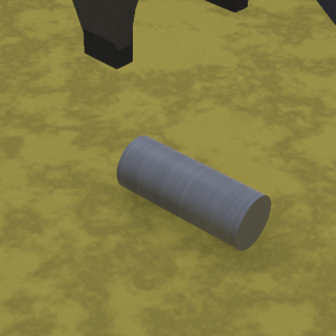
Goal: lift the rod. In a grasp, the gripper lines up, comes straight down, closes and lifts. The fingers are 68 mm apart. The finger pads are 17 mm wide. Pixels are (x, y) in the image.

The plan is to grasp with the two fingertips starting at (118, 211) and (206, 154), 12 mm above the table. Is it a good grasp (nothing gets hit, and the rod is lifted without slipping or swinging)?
Yes.
